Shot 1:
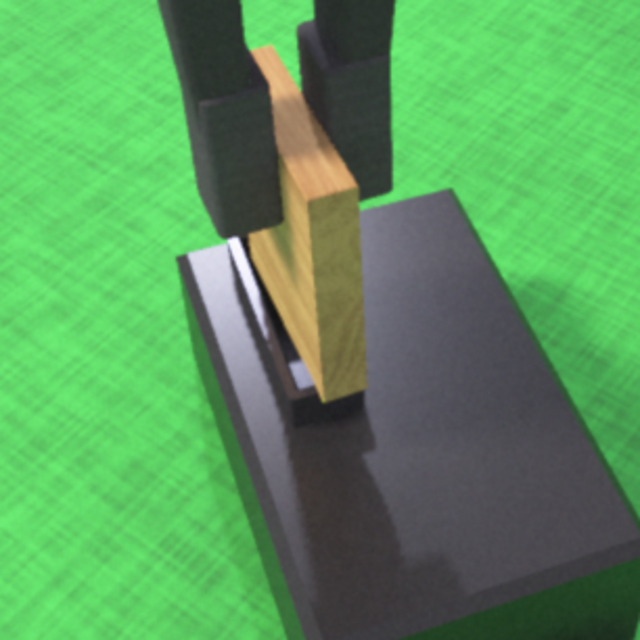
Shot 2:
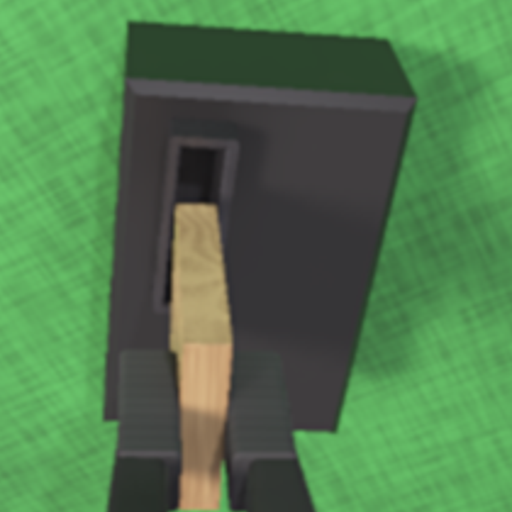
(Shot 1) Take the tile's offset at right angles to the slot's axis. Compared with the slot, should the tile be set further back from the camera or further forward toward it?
Further back
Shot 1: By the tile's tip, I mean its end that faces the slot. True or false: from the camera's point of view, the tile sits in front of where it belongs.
True
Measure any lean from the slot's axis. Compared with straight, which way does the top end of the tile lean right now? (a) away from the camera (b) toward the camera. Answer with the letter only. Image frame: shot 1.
a
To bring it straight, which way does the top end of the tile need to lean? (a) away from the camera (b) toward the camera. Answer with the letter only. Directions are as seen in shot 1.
b
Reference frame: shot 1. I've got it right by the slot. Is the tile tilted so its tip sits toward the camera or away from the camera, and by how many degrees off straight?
Tip toward the camera, 2°
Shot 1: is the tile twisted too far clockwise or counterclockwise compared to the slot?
counterclockwise
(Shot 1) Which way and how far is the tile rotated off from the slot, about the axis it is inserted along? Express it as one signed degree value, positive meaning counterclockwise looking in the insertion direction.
+3°
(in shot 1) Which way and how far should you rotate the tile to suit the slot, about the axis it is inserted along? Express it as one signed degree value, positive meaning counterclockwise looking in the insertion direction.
-3°
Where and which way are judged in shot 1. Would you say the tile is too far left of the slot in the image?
No
